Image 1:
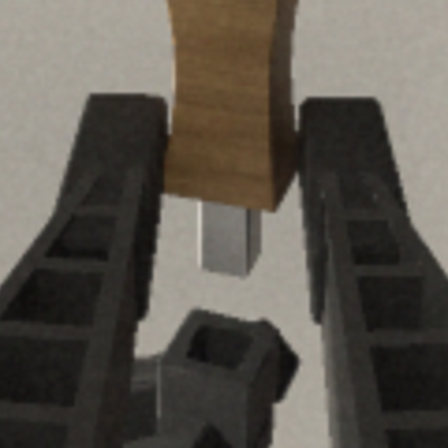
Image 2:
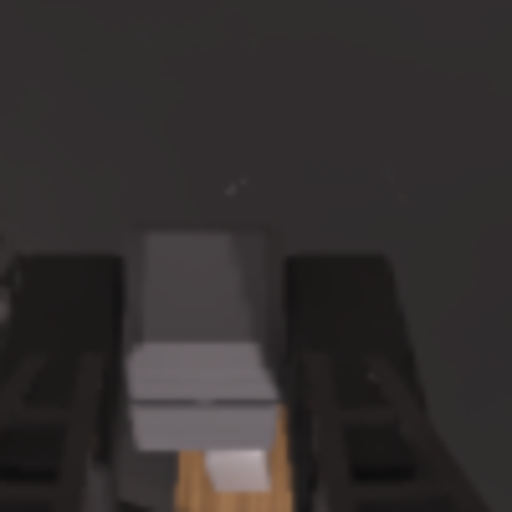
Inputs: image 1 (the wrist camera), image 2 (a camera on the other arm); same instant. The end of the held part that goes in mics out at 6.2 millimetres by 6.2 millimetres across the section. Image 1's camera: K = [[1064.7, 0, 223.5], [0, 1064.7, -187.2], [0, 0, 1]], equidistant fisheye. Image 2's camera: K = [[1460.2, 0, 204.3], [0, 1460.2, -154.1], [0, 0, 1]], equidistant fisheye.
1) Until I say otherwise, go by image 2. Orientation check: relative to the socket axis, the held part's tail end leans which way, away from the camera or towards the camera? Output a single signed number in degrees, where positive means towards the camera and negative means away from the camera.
2.2

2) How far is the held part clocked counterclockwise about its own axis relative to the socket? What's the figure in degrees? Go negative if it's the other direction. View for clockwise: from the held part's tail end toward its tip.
2.6

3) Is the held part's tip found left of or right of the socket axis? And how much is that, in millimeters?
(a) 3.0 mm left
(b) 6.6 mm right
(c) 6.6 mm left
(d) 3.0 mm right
d

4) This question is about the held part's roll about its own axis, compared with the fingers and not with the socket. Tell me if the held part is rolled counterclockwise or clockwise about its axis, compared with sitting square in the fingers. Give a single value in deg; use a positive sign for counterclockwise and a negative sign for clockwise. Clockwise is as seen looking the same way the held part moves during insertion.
-16.6

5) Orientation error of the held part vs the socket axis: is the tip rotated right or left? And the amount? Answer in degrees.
left, 4.8°

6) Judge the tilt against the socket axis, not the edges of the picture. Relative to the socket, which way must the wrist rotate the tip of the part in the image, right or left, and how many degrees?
Right, 4.8 degrees
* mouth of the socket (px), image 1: (220, 345)
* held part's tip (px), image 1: (230, 262)
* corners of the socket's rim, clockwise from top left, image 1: (204, 321), (255, 334), (237, 369), (183, 355)
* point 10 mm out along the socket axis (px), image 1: (222, 286)
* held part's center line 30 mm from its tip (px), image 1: (235, 37)
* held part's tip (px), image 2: (234, 426)
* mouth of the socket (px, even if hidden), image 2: (204, 388)
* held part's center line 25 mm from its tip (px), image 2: (249, 500)
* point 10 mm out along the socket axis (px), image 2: (204, 421)
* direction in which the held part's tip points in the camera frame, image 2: [-0.08, -0.68, -0.73]
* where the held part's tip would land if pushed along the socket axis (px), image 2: (237, 388)
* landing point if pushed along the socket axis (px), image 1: (228, 331)
